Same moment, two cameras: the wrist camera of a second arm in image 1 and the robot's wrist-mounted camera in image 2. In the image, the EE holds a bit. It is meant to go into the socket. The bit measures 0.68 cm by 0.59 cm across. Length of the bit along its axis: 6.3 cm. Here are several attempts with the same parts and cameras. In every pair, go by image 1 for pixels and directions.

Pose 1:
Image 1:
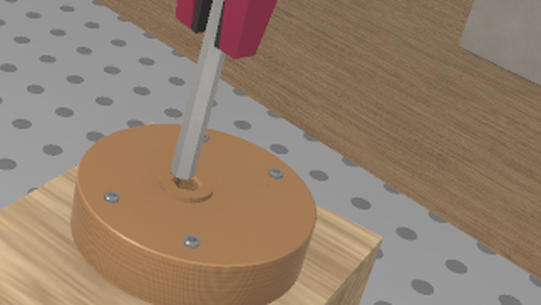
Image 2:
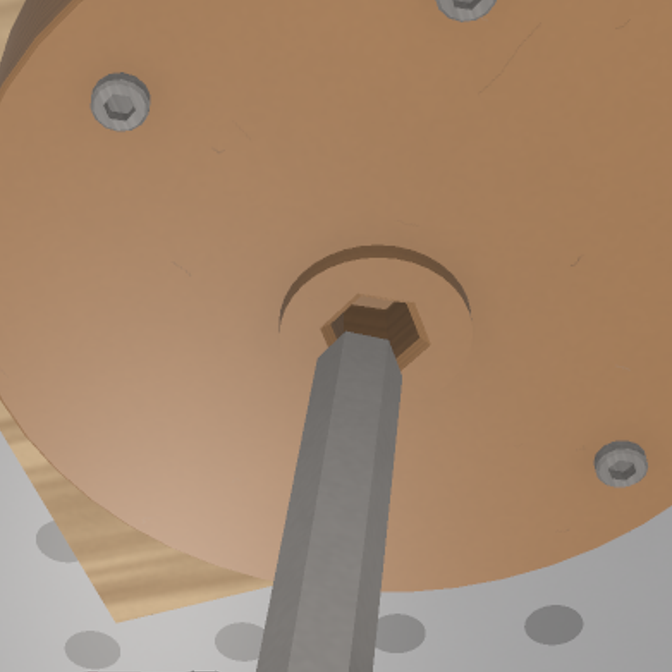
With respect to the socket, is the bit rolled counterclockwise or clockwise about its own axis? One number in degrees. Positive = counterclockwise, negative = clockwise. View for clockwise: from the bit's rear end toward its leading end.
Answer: 1

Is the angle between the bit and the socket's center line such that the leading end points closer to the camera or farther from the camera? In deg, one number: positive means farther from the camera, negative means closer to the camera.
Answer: -10

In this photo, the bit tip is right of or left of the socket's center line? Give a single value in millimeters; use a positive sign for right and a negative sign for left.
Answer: -1.9

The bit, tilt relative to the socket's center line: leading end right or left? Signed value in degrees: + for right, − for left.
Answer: -2
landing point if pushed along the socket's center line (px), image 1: (180, 180)
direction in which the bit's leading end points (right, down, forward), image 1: [-0.21, 0.92, 0.34]
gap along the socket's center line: 1.8 mm

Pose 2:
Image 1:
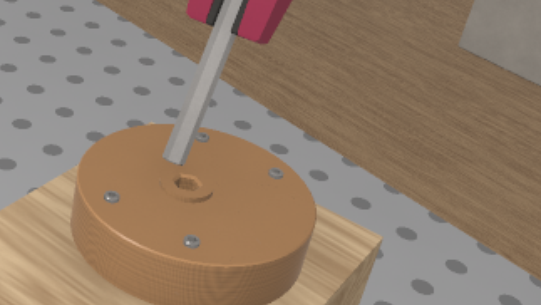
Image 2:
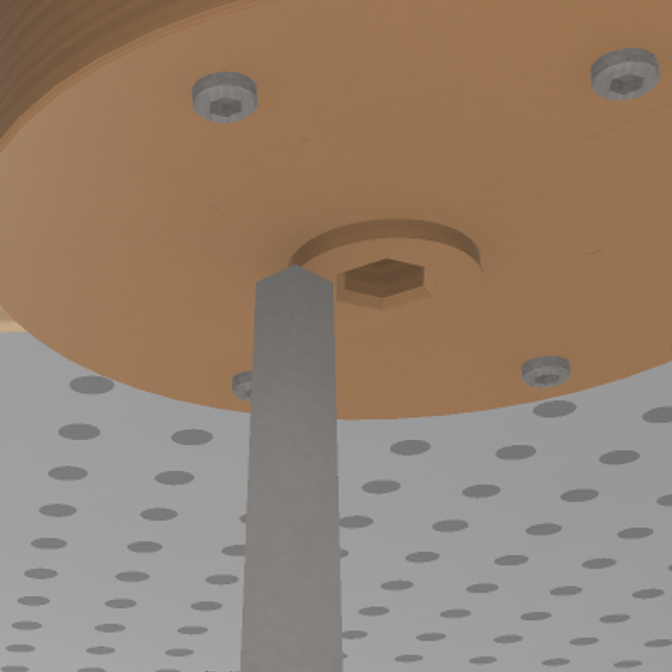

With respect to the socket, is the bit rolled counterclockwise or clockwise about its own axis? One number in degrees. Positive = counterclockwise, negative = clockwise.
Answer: -2

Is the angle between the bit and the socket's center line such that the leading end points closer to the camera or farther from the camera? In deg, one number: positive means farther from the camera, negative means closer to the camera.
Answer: -25

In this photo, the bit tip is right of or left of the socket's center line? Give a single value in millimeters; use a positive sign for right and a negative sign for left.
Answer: -5.1

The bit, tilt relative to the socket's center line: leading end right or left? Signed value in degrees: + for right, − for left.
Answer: -10
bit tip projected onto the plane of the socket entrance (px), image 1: (171, 167)
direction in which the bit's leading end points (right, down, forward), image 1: [-0.36, 0.93, 0.10]
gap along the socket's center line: 2.0 mm

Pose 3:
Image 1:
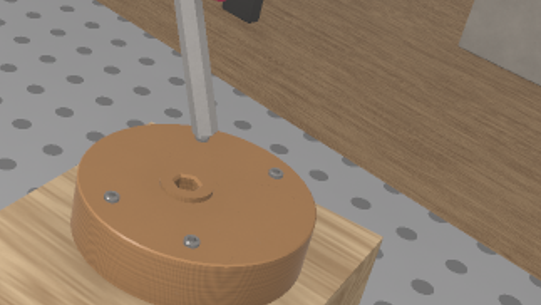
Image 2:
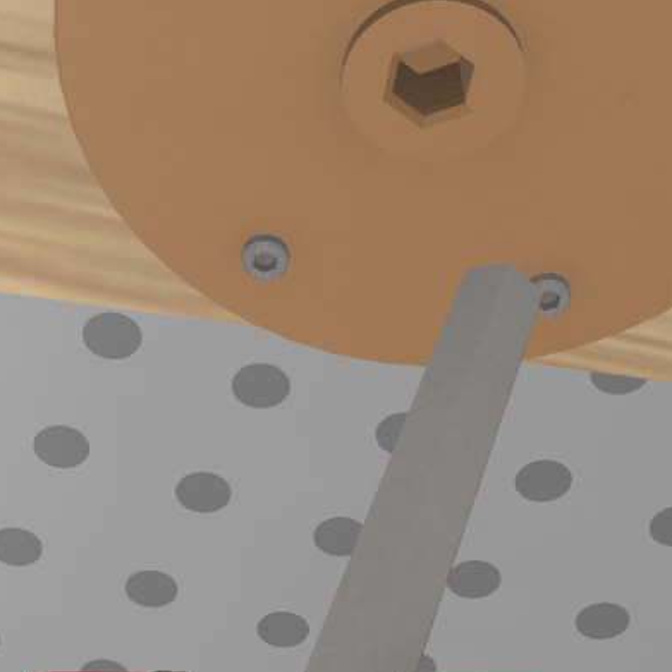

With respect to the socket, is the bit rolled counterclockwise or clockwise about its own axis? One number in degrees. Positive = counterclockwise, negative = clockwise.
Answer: 1

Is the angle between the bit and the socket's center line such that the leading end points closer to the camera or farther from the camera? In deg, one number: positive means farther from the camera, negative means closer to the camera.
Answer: -3

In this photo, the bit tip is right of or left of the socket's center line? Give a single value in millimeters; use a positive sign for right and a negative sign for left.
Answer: 2.0

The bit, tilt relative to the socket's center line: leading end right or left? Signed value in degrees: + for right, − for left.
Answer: 18
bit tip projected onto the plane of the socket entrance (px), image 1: (191, 198)
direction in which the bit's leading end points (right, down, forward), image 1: [0.16, 0.90, 0.41]
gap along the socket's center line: 20.8 mm

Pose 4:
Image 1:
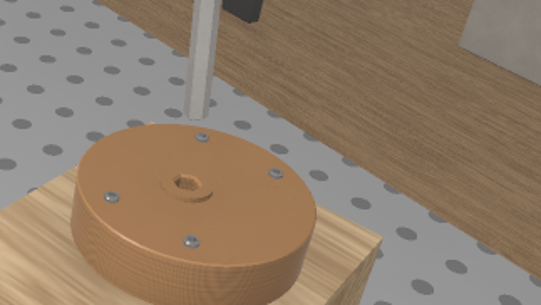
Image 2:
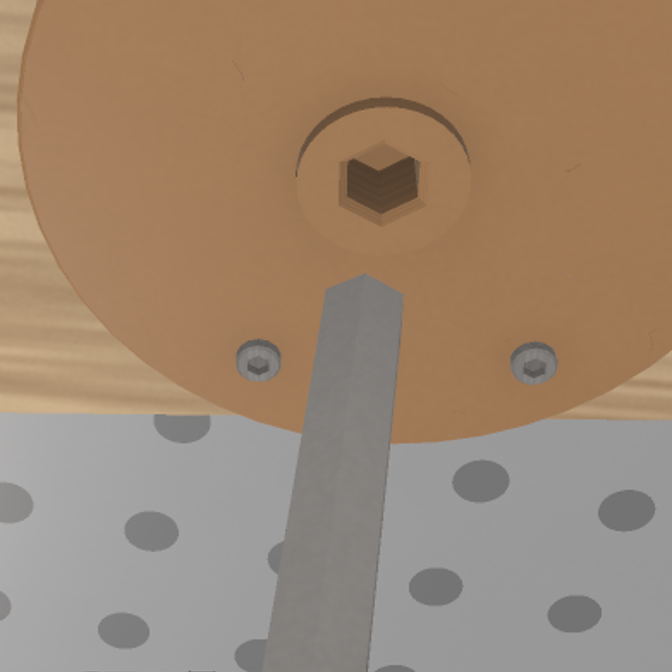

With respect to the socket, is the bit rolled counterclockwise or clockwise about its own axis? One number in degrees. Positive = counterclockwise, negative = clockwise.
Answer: 0

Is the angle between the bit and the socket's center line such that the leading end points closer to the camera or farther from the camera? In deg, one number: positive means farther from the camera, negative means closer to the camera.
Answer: -3

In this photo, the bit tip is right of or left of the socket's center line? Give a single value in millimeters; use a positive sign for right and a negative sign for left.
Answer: -1.5

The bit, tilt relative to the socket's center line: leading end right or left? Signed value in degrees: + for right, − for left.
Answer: 5
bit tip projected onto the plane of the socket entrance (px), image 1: (182, 177)
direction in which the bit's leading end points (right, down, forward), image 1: [-0.06, 0.89, 0.45]
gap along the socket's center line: 19.9 mm

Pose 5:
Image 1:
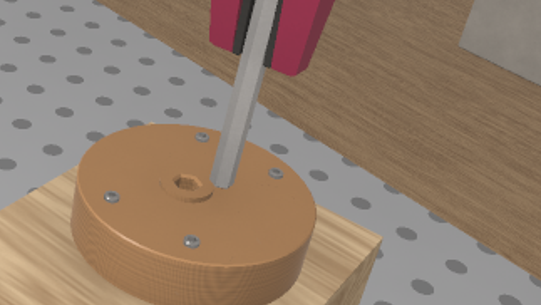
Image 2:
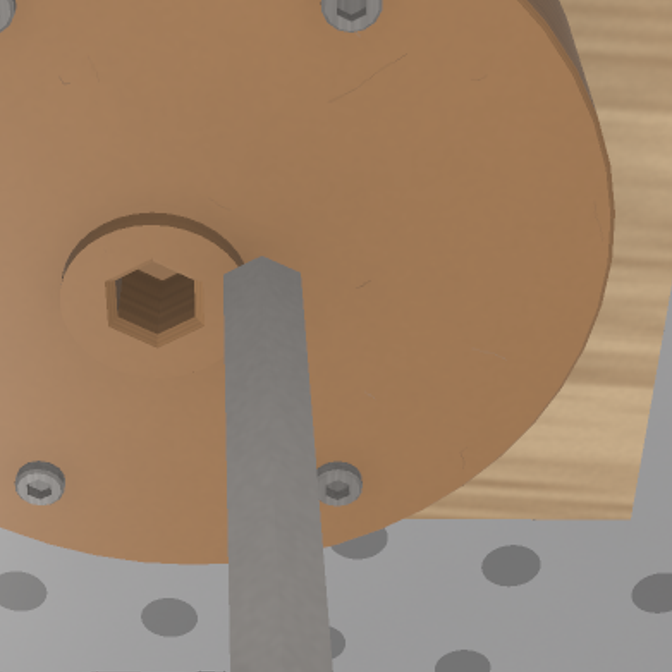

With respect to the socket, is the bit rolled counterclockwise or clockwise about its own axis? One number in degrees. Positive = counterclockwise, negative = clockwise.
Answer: 0

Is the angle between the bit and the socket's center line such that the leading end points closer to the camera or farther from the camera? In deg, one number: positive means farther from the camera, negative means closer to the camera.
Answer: 2

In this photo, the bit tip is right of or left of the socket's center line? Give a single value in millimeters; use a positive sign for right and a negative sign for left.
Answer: 9.1

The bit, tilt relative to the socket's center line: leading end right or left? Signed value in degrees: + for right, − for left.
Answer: -1
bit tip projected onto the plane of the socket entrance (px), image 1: (219, 190)
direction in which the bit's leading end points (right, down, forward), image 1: [-0.16, 0.84, 0.53]
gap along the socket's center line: 2.7 mm

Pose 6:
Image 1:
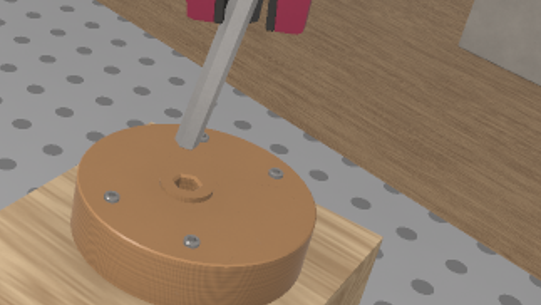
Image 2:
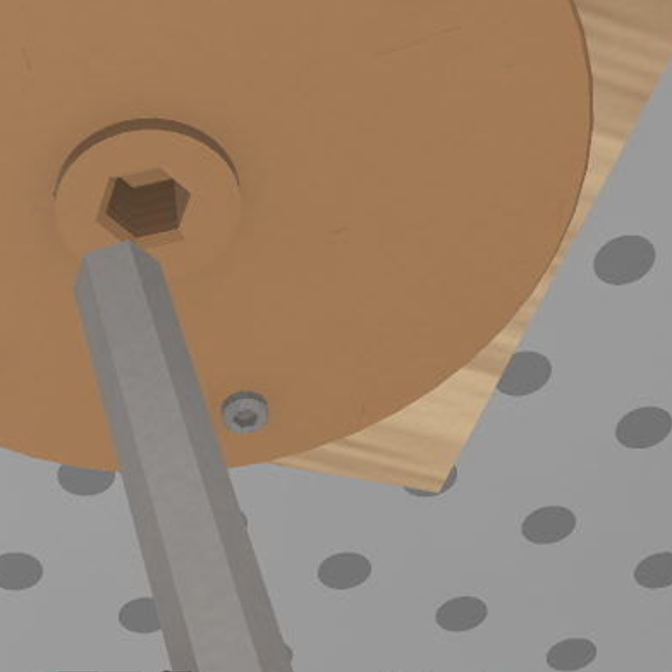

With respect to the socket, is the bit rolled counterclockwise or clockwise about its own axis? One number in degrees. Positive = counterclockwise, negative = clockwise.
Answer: 0

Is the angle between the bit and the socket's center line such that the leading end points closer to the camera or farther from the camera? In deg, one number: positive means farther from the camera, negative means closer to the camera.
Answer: 4

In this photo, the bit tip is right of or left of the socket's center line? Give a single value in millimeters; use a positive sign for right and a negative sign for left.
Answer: -2.6

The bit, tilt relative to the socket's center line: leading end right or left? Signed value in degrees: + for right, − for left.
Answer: -8
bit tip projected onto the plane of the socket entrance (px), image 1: (179, 175)
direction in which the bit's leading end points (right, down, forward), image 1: [-0.27, 0.78, 0.57]
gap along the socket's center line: 10.8 mm
